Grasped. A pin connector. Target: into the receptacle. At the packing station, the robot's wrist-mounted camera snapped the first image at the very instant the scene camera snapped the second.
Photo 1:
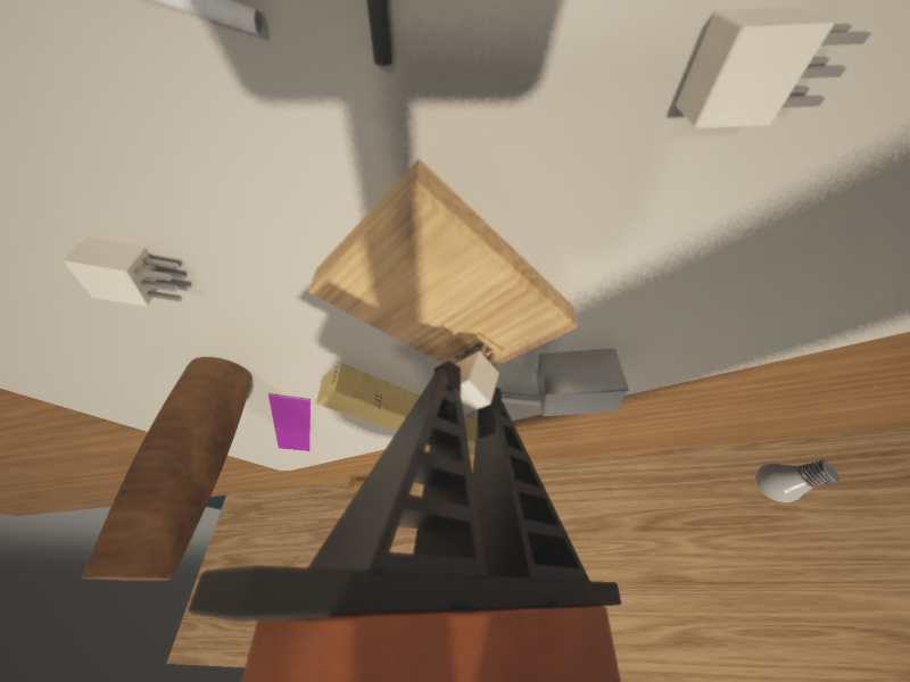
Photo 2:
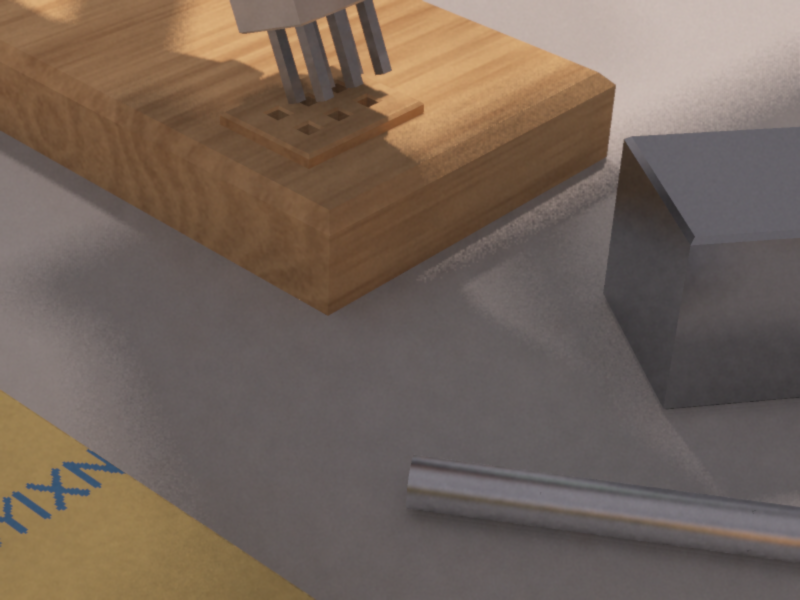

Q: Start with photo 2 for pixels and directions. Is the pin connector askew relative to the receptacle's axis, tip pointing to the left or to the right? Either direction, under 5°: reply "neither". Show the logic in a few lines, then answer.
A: Tip at (340, 87)
10 mm back along its center line: (317, 6)
If it were straight, that would be at (342, 10)
The difference has a component of 25.1 px to the left
At about 8.48 px/mm, that's 25.1 / 8.48 = 3.0 mm
Its back end leans asin(3.0 / 10) = 17° that way, so its tip points to the right
=> right
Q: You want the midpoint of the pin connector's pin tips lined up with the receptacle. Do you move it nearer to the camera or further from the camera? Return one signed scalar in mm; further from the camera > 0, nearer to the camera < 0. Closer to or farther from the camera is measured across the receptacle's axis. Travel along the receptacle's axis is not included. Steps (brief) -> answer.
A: Photo 2: tip at (340, 87), receptacle at (323, 106)
Photo 1: tip at (478, 354), receptacle at (472, 354)
Let g be the gap along the axis, d the offset away from photo 2's camera, and s the offset to the right in photo 2
s ≈ 2.1 mm
In photo 2 it looks 2.4 mm out along the axis: 0.89 g + 0.46 d = 2.4
In photo 1 it looks 0.1 mm out along the axis: 0.83 g - 0.56 d + 0.06 s = 0.1
Solving: g = 1.5 mm, d = 2.3 mm
=> -2.3
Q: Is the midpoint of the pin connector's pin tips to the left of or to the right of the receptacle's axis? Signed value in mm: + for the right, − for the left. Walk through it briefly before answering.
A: Tip at (340, 87), receptacle at (323, 106)
Gap along the axis ≈ 1.5 mm
Pushed straight in, it lands at (340, 98)
Its miss has a component of 17.0 px to the right
Scale that way ≈ 8.3 px/mm
Offset = 17.0 / 8.3 = 2.0 mm
=> 2.0
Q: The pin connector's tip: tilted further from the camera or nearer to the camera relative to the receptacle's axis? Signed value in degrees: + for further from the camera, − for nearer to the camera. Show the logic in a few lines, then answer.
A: If it were straight, the pin connector would be seen about 63° from end-on
It's seen about 81° from end-on
Its back end leans 81 - 63 = 18° further from the camera, so its tip points nearer to the camera
=> -18
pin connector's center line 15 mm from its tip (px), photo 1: (468, 380)
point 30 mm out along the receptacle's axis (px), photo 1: (475, 427)
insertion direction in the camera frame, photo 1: [-0.01, -0.81, 0.59]
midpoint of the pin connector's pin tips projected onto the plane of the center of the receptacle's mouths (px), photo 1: (478, 351)
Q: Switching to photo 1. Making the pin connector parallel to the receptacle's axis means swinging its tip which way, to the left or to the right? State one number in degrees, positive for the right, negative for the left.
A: -15
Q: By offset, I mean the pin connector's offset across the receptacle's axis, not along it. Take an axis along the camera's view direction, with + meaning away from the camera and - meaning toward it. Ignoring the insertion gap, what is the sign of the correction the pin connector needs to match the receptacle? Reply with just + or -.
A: +
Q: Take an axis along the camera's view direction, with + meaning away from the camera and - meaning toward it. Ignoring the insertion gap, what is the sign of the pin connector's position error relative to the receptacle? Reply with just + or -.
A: -
